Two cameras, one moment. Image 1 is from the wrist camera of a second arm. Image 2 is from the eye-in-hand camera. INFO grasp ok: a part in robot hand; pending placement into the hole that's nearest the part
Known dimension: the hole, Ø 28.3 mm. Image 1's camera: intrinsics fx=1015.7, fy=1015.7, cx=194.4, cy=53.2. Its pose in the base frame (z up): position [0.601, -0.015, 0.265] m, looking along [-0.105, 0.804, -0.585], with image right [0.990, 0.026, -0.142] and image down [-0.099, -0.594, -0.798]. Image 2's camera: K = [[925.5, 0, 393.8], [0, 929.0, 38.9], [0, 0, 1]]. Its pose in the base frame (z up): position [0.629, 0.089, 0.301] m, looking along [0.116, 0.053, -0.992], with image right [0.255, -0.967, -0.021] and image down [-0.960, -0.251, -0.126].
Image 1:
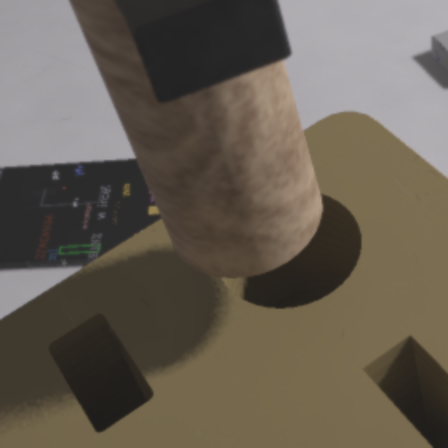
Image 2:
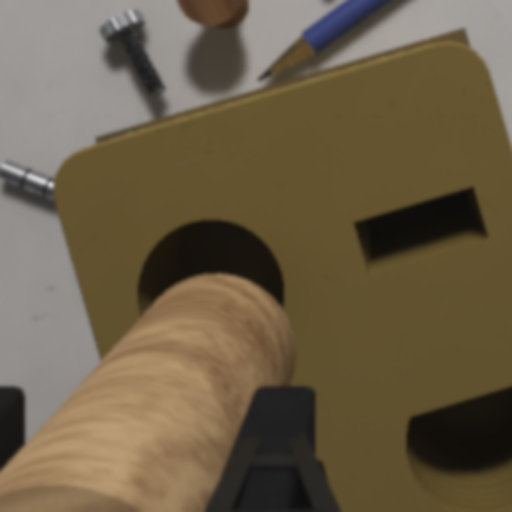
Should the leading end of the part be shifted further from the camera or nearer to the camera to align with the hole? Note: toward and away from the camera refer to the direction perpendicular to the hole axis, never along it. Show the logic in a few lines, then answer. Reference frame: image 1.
Image 1: tip at (244, 214), hole at (287, 246)
Image 2: tip at (215, 354), hole at (211, 293)
Let g be the gap along the axis, d the offset away from image 1's camera, and s the offset to the right in image 1
s ≈ -5.8 mm
In image 1 it looks 7.4 mm out along the axis: 0.64 g + 0.77 d + 0.02 s = 7.4
In image 2 it looks 6.8 mm across the axis (right is positive): -0.85 d - 0.53 s = 6.8
Solving: g = 17.0 mm, d = -4.4 mm
Answer: further

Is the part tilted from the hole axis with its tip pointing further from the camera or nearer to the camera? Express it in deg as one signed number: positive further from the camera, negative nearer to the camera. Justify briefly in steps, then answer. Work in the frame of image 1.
Tip at (244, 214)
20 mm back along its center line: (217, 135)
If it were straight, that would be at (219, 136)
The difference has a component of 0.9 px further from the camera
At about 4.14 px/mm, that's 0.9 / 4.14 = 0.2 mm
Its back end leans asin(0.2 / 20) = 1° that way, so its tip points nearer to the camera
Answer: -1
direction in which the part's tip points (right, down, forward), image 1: [0.26, 0.75, 0.61]
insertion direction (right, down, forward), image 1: [0.24, 0.75, 0.62]
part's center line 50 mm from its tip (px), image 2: (135, 496)
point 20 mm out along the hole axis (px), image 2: (189, 324)
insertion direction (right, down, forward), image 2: [-0.01, 0.01, 1.00]
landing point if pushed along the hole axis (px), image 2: (231, 325)
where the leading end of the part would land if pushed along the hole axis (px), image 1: (264, 272)
